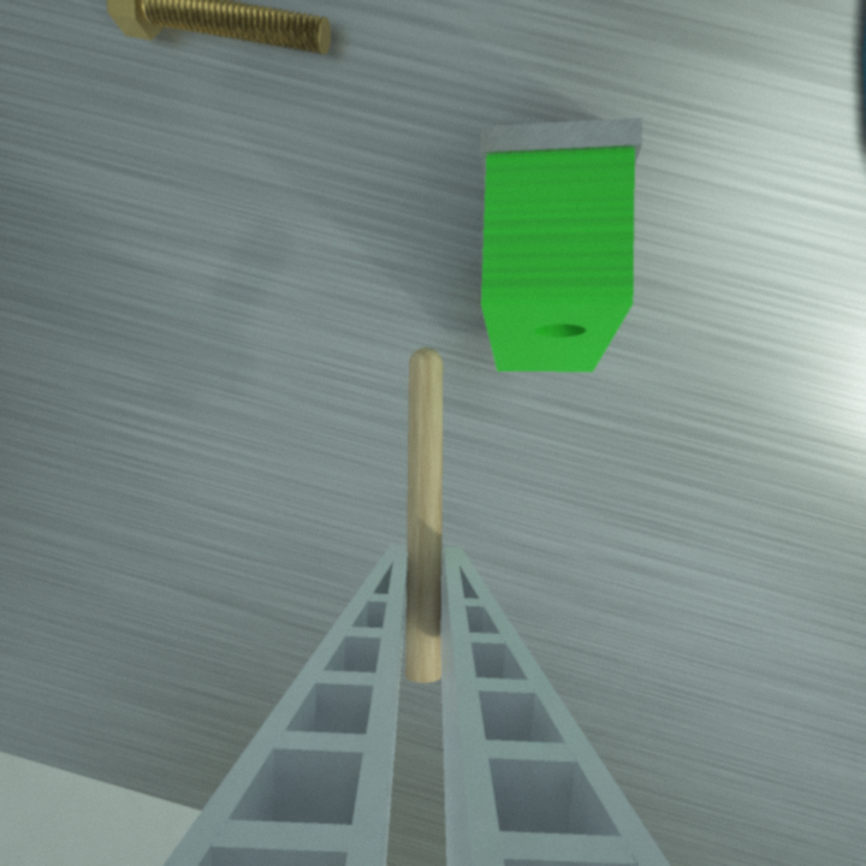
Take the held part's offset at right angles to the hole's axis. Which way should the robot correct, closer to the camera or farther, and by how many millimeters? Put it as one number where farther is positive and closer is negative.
-13 mm

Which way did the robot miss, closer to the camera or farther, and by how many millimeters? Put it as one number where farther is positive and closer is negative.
+13 mm

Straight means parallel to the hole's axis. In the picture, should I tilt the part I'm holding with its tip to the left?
No

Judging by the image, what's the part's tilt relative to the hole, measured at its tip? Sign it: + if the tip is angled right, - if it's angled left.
-2°

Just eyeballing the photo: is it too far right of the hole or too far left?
It's too far left.

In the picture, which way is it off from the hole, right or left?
left
